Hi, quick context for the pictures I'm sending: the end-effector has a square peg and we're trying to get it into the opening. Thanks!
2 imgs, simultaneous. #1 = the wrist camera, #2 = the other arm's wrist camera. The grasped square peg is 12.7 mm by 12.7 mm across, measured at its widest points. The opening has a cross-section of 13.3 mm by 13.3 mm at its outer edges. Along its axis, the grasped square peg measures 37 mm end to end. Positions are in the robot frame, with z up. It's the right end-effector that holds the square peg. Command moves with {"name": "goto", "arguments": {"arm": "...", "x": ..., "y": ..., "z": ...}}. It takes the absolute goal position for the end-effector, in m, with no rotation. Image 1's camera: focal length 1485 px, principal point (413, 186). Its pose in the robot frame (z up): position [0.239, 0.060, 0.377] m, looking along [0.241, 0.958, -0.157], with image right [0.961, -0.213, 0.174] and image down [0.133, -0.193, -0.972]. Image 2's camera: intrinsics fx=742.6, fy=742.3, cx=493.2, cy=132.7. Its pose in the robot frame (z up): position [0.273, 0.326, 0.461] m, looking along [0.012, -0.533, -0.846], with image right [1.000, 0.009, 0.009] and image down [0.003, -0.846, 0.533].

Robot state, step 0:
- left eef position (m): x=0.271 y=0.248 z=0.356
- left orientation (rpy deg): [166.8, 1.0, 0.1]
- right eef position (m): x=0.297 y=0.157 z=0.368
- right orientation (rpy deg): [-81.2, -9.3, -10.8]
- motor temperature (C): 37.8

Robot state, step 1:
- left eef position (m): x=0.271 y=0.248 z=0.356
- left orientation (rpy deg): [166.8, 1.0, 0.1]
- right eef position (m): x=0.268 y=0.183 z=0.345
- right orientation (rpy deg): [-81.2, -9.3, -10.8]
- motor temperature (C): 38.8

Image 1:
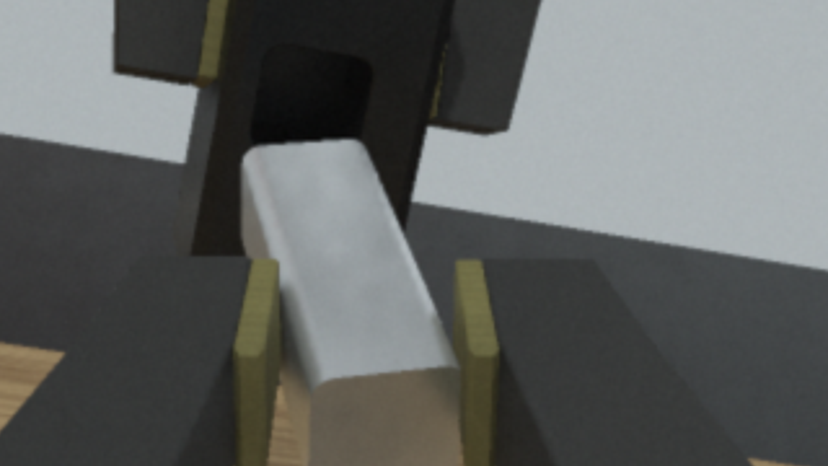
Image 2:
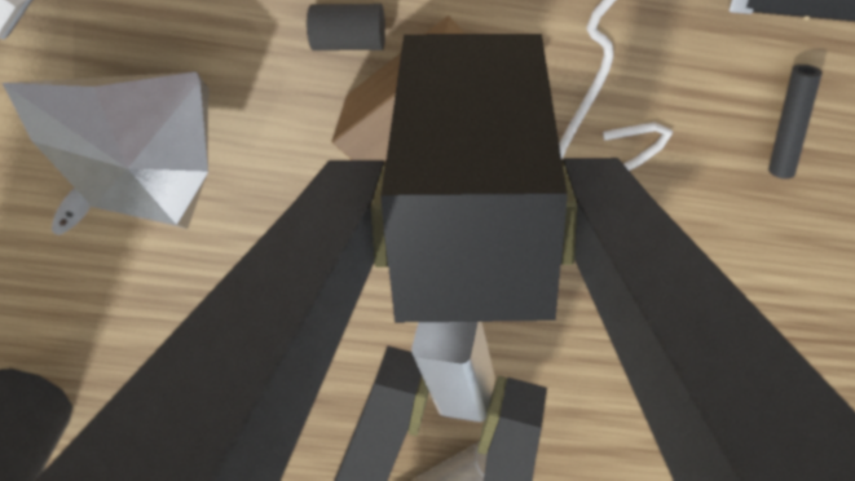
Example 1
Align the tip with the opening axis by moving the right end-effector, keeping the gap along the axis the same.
{"name": "goto", "arguments": {"arm": "right", "x": 0.272, "y": 0.183, "z": 0.349}}
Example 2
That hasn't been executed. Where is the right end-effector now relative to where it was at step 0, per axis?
x=-0.029 y=0.026 z=-0.023
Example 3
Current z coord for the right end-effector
0.345
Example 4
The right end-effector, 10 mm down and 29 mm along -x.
{"name": "goto", "arguments": {"arm": "right", "x": 0.239, "y": 0.183, "z": 0.335}}
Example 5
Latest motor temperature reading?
38.8 C
